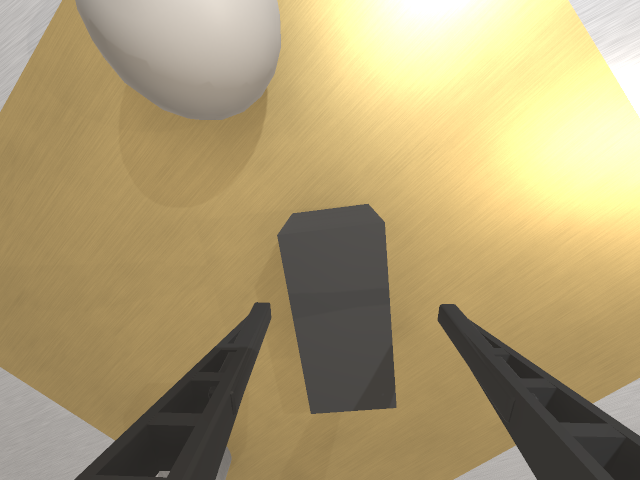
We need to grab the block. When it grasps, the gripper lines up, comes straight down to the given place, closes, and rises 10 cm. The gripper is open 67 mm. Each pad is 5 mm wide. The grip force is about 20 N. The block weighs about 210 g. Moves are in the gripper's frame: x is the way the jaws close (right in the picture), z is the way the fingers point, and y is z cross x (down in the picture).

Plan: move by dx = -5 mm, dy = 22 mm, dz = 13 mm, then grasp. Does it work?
No.

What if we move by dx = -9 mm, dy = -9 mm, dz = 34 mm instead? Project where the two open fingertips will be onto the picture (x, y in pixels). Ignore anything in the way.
(266, 260) and (395, 260)

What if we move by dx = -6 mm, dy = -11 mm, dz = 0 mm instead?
(255, 285) and (426, 286)

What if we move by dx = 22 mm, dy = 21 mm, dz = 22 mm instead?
(326, 324) and (460, 326)

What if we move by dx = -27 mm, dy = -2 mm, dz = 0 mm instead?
(204, 305) and (369, 307)
